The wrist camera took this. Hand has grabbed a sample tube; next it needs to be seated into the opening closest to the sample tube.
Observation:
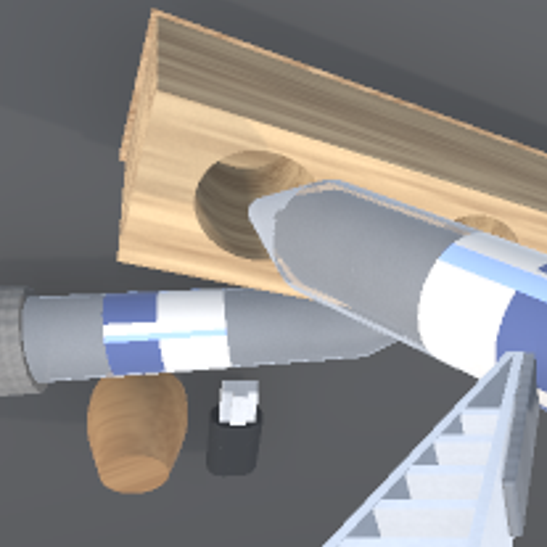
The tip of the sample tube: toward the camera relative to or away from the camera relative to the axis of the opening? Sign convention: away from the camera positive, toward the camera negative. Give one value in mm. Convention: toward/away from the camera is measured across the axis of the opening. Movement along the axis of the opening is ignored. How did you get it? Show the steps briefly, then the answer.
Tip at [261, 211], opening at [261, 207]
Gap along the axis ≈ 1.7 mm
Pushed straight in, it lands at [260, 208]
Its miss has a component of 0.6 px away from the camera
Scale that way ≈ 4.19 px/mm
Offset = 0.6 / 4.19 = 0.1 mm
=> +0.1
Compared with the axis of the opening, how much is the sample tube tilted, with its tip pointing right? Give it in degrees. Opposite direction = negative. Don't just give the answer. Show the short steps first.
Tip at [261, 211]
50 mm back along its center line: [417, 276]
If it were straight, that would be at [287, 327]
The difference has a component of 140.0 px right
At about 5.59 px/mm, that's 140.0 / 5.59 = 25.0 mm
Its rear end leans asin(25.0 / 50) = 30° that way, so its tip points left
=> -30
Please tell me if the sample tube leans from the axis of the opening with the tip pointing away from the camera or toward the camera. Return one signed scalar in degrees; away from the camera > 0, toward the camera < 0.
+3
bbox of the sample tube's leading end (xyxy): [248, 197, 274, 225]
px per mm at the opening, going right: 4.8
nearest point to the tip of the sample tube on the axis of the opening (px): [262, 210]
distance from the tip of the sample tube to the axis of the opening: 0.3 mm
